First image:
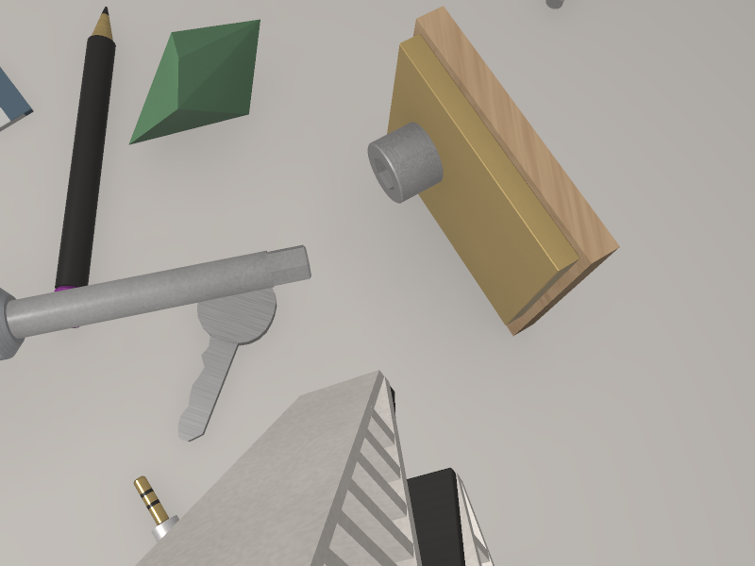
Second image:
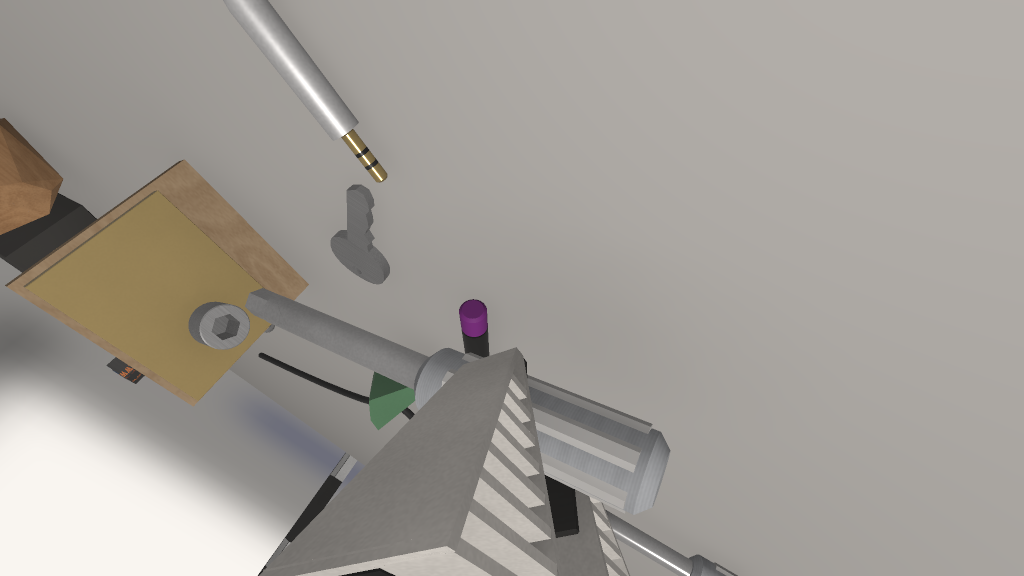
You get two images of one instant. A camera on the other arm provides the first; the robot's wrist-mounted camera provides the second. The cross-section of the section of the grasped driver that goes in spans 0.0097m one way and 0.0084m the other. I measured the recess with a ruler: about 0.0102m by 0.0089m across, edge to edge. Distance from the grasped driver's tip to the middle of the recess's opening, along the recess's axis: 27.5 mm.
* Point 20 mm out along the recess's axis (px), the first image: (316, 209)
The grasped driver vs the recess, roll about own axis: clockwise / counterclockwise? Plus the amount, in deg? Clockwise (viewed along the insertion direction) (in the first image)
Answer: Counterclockwise, 2°
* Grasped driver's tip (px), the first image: (308, 261)
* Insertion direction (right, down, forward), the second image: [-0.77, -0.06, 0.63]
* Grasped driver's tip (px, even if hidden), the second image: (257, 300)
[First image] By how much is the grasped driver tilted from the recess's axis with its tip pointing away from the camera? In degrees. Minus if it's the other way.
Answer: -6
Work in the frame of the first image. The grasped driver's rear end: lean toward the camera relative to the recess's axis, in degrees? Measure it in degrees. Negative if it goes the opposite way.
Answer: -6
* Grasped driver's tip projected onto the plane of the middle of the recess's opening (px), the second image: (226, 295)
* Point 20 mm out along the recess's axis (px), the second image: (248, 333)
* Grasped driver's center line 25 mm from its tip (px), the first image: (212, 280)
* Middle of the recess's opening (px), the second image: (226, 327)
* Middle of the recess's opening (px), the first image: (383, 174)
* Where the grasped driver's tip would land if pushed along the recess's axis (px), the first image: (398, 213)
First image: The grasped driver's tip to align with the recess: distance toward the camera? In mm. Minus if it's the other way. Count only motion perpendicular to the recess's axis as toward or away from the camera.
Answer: 5
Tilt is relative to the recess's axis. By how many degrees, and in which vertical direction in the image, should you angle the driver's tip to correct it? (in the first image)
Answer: 17° up
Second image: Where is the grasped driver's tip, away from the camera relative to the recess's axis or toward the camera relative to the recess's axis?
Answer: Toward
